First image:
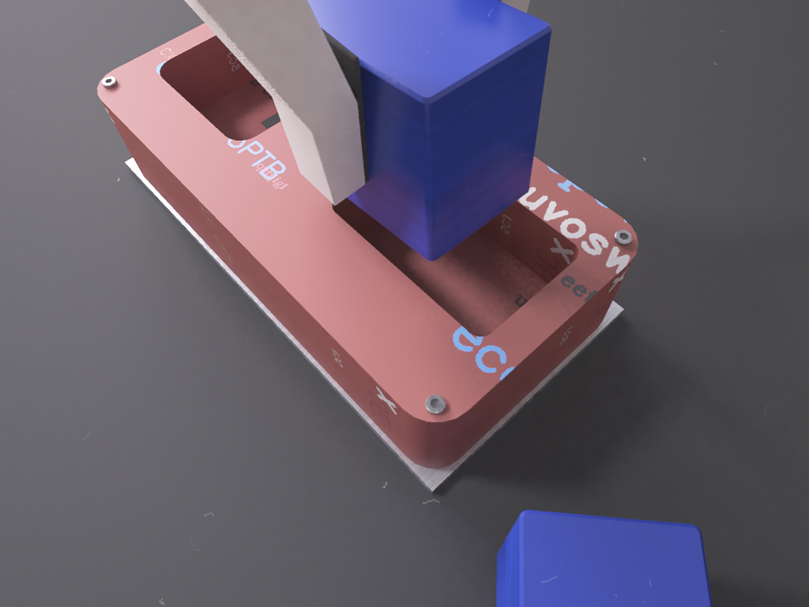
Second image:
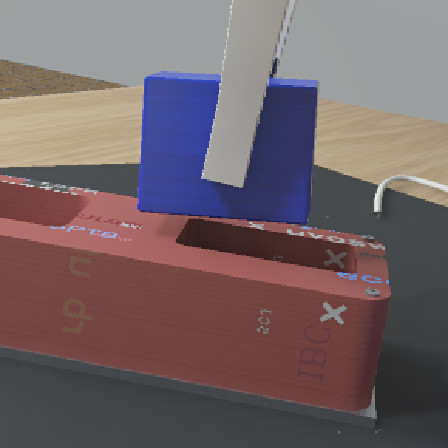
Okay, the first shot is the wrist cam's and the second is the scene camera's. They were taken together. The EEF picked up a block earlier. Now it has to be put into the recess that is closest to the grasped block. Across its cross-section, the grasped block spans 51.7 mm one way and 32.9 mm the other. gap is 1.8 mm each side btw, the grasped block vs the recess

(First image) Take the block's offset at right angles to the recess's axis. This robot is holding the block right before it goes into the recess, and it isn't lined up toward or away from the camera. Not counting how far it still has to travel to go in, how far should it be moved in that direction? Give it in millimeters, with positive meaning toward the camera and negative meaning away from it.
+9.4 mm

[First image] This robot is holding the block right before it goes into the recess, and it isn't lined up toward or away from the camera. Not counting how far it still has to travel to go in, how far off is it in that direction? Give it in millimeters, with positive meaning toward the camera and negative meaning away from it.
-9.4 mm

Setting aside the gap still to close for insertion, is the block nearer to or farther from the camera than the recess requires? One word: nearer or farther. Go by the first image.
farther

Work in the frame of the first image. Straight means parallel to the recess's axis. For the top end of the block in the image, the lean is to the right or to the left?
left

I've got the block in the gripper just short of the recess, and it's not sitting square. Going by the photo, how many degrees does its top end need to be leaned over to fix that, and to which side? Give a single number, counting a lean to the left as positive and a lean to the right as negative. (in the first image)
-2°

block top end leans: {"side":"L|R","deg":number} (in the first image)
{"side":"L","deg":2}

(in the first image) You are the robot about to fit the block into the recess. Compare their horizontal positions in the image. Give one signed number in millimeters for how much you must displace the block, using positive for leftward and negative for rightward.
-11.2 mm

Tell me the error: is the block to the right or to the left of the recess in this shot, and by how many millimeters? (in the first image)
To the left, 11.2 millimeters

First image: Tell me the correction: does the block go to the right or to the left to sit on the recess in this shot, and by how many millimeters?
To the right, 11.2 millimeters

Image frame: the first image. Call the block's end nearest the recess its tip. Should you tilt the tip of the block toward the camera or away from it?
away

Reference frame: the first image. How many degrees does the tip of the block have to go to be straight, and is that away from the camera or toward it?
6°, away from the camera
